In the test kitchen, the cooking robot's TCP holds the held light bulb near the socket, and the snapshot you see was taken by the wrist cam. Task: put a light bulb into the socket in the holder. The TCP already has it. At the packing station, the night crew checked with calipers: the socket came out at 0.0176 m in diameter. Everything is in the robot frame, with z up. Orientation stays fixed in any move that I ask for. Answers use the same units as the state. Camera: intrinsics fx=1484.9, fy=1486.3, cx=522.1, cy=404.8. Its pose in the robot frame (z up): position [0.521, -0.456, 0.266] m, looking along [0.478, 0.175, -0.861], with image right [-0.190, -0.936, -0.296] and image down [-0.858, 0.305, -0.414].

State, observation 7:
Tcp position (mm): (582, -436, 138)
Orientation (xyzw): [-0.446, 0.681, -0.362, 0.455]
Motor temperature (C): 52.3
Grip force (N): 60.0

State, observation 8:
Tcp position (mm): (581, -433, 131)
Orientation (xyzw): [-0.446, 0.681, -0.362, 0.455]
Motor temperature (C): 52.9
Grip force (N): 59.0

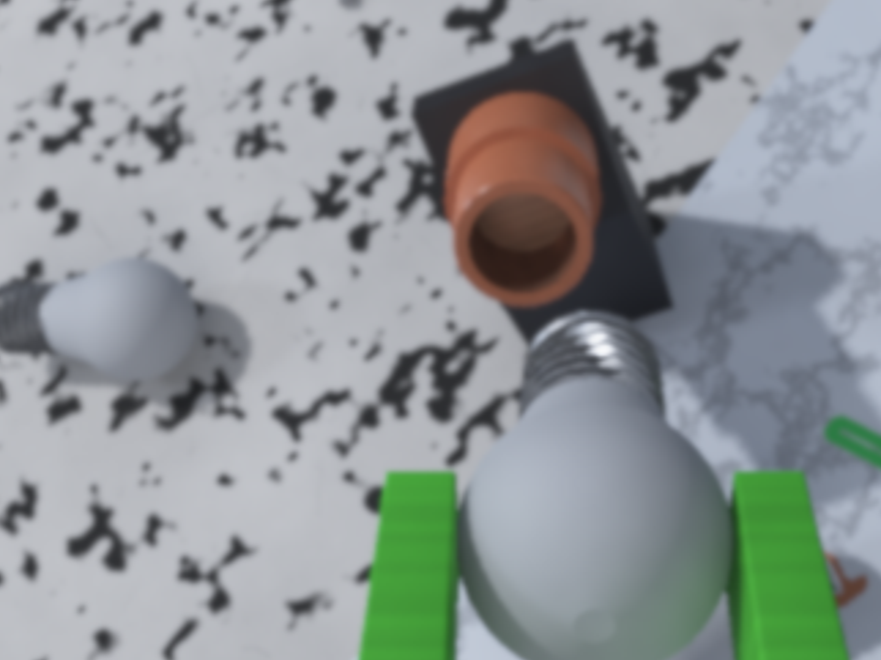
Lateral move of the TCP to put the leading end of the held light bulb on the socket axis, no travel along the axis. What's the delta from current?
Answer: (-4, 12, -7)
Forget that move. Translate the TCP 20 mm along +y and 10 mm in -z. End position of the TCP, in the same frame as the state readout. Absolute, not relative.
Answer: (581, -413, 121)
